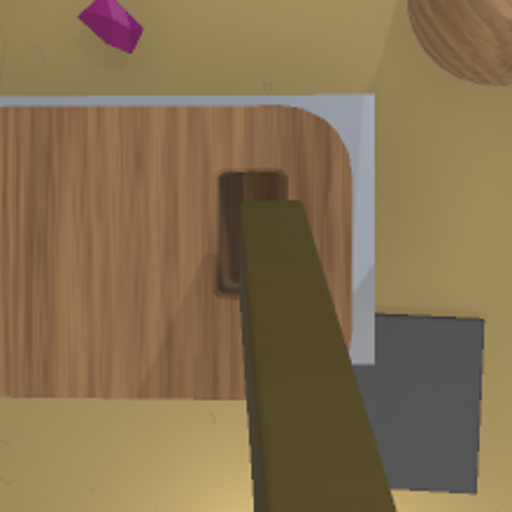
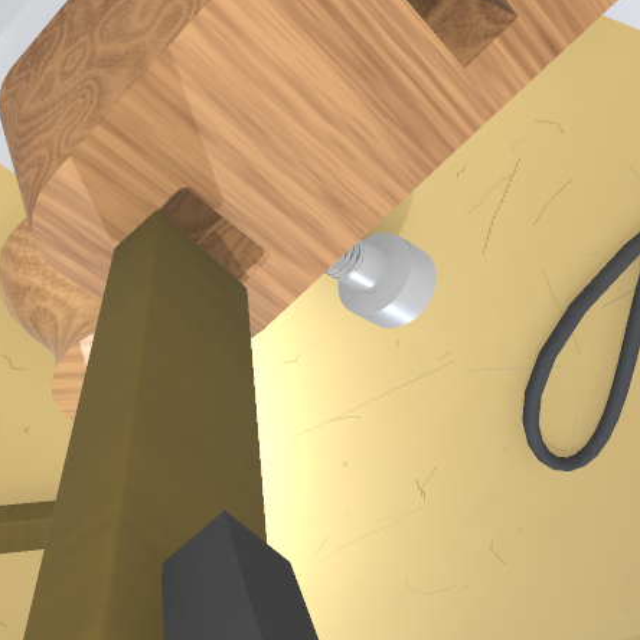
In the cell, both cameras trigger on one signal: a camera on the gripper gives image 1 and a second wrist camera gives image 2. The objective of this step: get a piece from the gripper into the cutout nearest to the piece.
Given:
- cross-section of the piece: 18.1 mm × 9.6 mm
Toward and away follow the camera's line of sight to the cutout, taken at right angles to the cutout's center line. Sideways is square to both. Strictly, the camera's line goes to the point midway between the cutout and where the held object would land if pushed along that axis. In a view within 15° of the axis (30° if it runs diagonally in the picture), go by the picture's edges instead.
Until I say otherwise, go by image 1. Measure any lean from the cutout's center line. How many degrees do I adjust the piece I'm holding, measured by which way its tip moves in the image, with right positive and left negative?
9°
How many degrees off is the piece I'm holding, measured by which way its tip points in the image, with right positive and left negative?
-9°
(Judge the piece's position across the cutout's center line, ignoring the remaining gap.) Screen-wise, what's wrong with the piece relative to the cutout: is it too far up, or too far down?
It's too far down on the screen.
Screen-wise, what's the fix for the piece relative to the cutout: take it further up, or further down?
Take it further up on the screen.
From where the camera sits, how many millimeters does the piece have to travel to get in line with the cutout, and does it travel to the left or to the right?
3.6 mm, to the left
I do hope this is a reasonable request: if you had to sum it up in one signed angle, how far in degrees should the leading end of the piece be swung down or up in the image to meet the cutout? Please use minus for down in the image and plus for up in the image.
-17°
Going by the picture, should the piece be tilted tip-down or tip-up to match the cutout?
tip-down
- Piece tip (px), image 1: (271,258)
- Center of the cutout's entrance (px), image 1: (250,234)
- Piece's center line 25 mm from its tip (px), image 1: (285,344)
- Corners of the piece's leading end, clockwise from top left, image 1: (237,202), (303,200), (302,310), (240,313)
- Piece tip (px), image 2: (180,270)
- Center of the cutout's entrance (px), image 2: (203,247)
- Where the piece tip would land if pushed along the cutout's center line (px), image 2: (171,254)
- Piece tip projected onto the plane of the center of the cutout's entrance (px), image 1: (273,254)
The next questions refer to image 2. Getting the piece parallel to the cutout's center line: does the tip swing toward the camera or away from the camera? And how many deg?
Toward, 14°
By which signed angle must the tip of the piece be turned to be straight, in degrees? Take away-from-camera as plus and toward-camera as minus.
-14°
